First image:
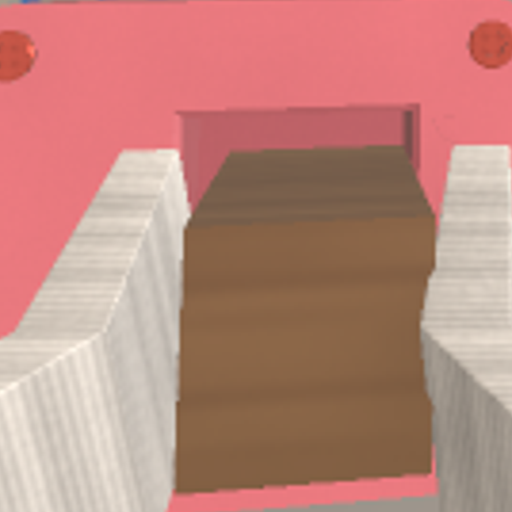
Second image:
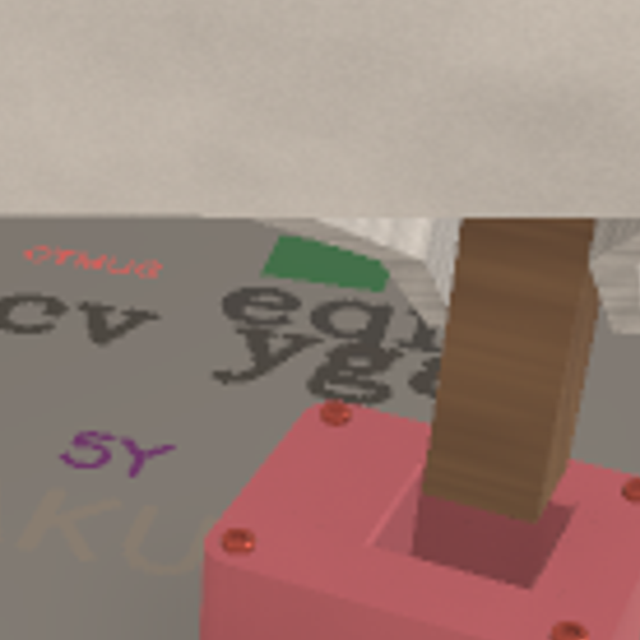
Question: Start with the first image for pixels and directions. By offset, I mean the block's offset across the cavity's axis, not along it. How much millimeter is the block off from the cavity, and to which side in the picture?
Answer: 2 mm to the right
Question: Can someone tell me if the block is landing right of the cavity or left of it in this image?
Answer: It's landing right of it.
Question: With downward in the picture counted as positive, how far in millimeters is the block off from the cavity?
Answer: -1 mm
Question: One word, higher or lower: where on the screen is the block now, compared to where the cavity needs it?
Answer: higher
